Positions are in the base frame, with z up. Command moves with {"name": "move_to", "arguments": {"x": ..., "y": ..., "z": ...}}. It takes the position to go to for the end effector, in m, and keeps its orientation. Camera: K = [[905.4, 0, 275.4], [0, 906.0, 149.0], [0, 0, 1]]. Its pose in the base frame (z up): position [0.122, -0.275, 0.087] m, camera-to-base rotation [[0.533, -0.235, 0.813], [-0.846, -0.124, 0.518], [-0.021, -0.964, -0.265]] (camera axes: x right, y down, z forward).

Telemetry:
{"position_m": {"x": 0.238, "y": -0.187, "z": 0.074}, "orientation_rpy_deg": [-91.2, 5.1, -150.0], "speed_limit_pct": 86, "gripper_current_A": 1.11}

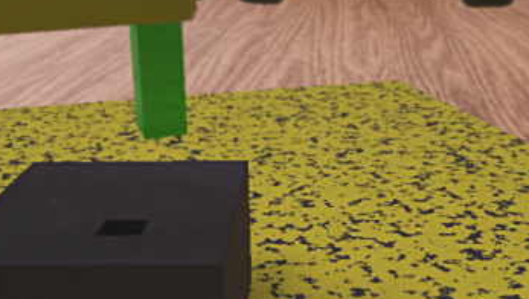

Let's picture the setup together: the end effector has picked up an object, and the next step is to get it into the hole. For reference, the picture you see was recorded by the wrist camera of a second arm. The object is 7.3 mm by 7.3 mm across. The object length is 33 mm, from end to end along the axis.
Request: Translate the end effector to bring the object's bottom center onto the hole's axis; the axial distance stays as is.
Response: {"name": "move_to", "arguments": {"x": 0.240, "y": -0.175, "z": 0.074}}
